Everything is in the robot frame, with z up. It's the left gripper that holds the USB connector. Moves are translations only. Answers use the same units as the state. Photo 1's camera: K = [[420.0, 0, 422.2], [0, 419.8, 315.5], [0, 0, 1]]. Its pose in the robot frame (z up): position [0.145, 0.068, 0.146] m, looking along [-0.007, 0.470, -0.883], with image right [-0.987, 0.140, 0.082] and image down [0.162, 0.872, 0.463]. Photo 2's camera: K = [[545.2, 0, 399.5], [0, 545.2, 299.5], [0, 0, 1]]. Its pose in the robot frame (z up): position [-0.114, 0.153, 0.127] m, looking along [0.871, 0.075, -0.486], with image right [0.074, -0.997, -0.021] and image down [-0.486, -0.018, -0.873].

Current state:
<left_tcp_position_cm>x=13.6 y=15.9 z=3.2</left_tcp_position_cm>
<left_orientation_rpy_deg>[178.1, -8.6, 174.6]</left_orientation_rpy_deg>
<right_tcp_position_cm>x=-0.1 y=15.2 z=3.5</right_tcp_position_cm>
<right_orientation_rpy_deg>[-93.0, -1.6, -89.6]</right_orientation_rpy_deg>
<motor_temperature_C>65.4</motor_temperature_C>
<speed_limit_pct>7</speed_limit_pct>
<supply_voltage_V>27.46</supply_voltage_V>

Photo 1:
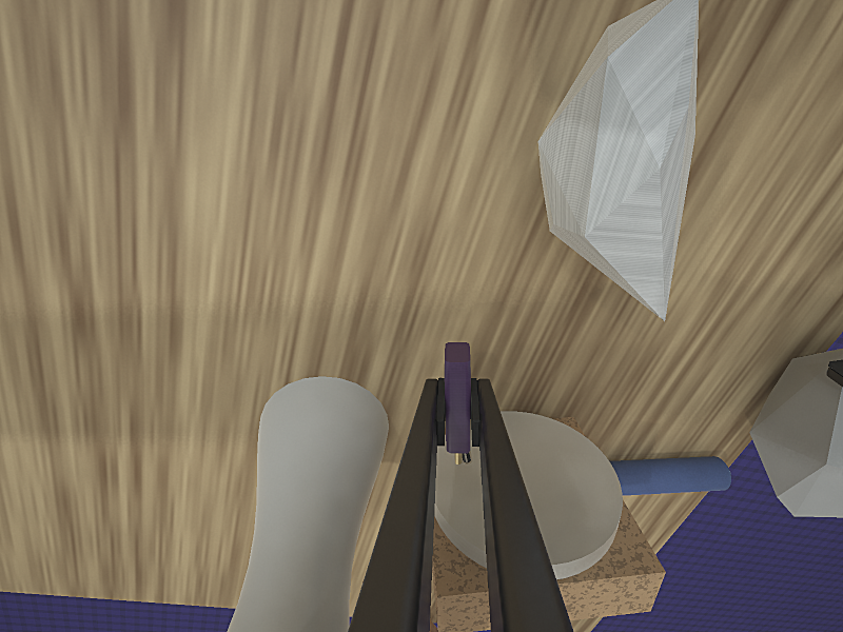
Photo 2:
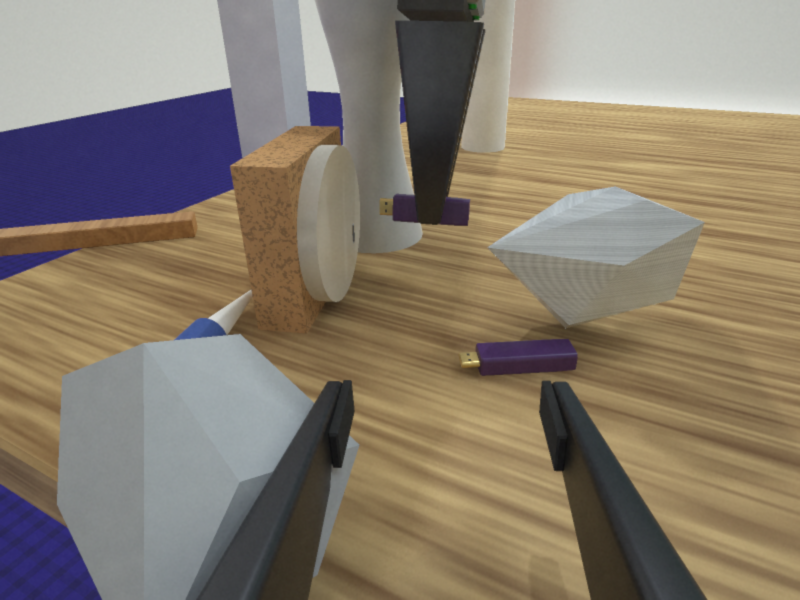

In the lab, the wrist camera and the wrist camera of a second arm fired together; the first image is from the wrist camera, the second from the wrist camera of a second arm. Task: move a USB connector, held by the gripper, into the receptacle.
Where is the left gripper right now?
x=13.6 y=15.9 z=3.2
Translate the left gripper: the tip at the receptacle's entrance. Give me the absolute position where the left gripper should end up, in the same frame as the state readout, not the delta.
x=13.2 y=17.2 z=1.9
